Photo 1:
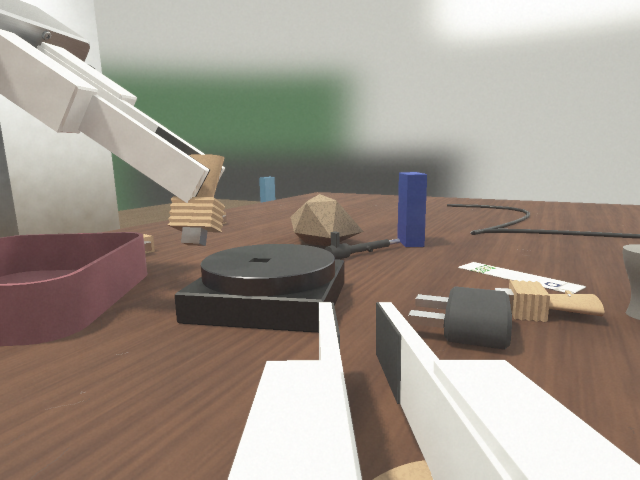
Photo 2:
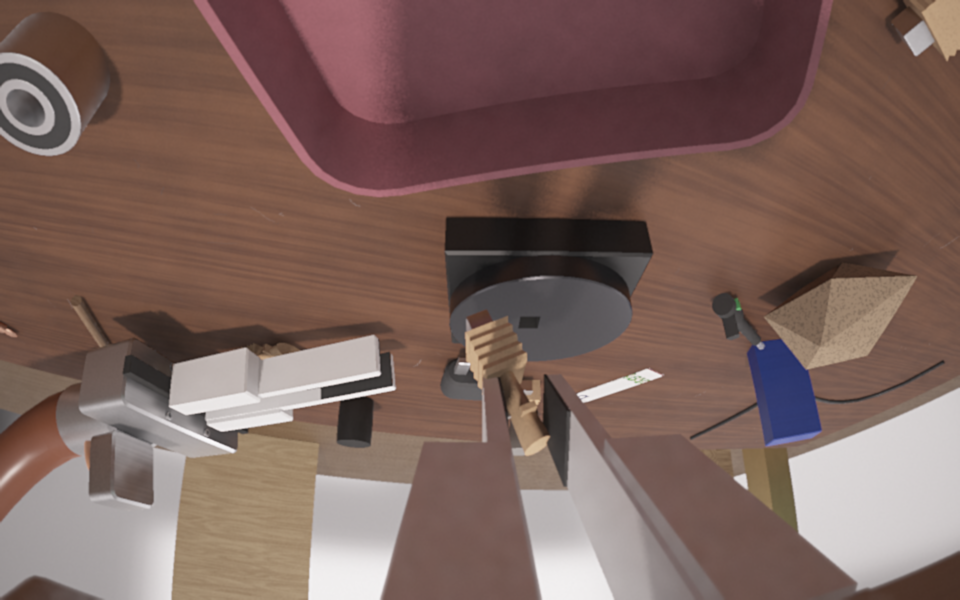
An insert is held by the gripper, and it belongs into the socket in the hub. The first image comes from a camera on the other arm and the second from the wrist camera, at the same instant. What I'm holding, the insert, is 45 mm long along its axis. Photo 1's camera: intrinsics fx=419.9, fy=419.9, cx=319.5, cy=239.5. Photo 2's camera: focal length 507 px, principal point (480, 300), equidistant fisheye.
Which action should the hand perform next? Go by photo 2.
Swing the insert's tail end 23° to the left and 2° toward the viewer, pivoting on its leading end. Move the insert 18.3 mm to the right and 28.0 mm away from the viewer. Then guide it straight in.

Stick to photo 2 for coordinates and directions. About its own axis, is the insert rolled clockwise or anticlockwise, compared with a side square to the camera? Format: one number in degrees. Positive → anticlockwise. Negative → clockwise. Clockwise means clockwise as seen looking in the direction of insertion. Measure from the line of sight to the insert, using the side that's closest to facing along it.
-11
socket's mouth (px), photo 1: (260, 260)
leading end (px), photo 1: (193, 244)
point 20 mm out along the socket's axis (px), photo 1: (258, 222)
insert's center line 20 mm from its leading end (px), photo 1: (198, 204)
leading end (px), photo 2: (476, 319)
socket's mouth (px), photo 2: (529, 322)
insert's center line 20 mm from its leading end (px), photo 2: (502, 373)
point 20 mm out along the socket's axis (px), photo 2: (531, 371)
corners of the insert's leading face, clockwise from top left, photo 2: (466, 316), (486, 309), (485, 322), (466, 329)
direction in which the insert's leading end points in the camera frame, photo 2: [-0.40, -0.80, 0.44]
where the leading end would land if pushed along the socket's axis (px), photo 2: (476, 286)
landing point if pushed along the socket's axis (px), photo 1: (195, 268)
